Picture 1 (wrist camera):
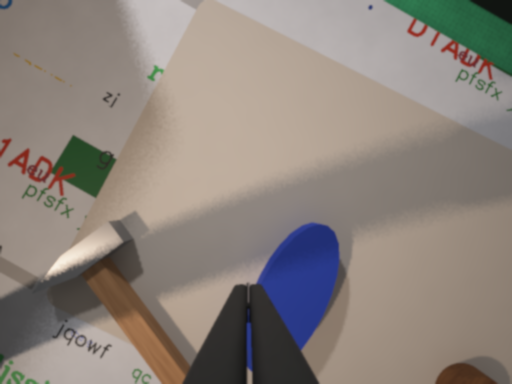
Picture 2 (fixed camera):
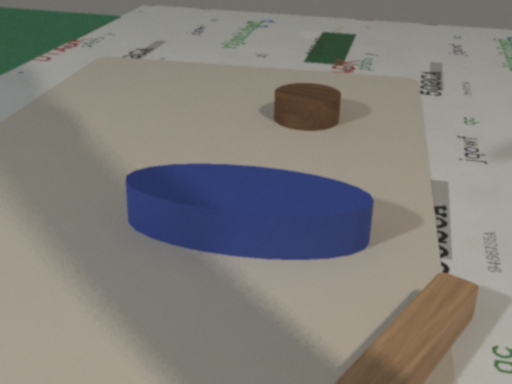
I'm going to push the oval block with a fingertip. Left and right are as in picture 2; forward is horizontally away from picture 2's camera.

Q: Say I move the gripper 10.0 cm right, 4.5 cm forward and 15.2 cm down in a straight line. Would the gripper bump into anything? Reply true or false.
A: true
